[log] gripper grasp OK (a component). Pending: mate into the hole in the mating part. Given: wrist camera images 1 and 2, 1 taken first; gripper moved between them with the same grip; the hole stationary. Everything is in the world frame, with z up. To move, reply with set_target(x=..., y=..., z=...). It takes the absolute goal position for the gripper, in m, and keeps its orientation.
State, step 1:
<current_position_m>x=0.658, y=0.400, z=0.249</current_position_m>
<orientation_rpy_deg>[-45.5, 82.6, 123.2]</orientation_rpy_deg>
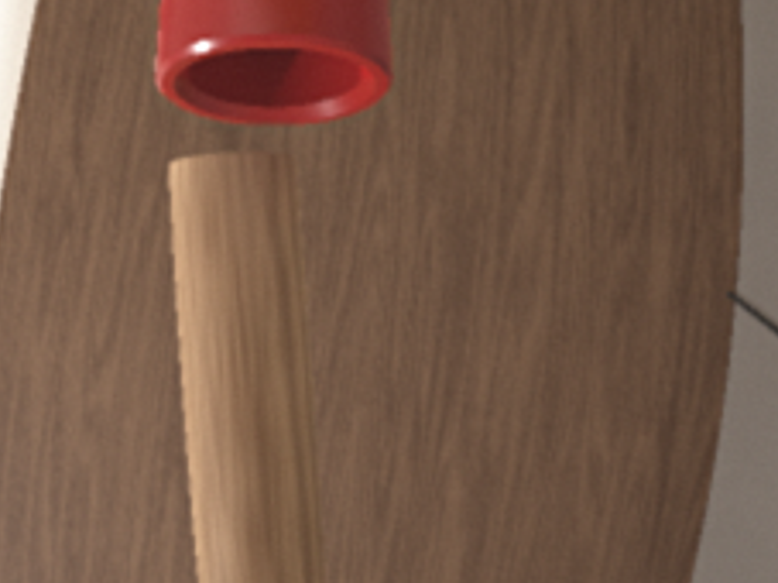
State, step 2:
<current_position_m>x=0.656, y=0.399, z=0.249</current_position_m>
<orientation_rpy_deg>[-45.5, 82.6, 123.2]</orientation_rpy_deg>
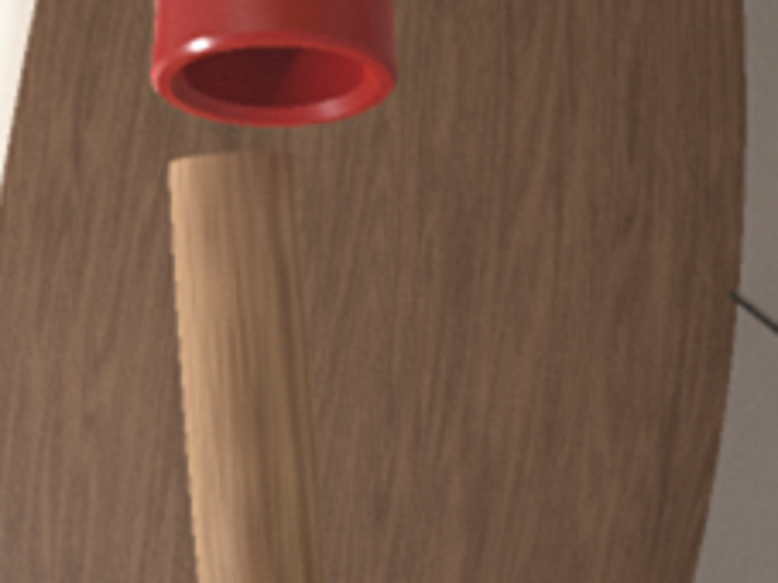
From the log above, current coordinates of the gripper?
x=0.656, y=0.399, z=0.249
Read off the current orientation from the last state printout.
[-45.5, 82.6, 123.2]
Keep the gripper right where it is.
set_target(x=0.656, y=0.399, z=0.249)
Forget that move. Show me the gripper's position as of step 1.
x=0.658, y=0.400, z=0.249
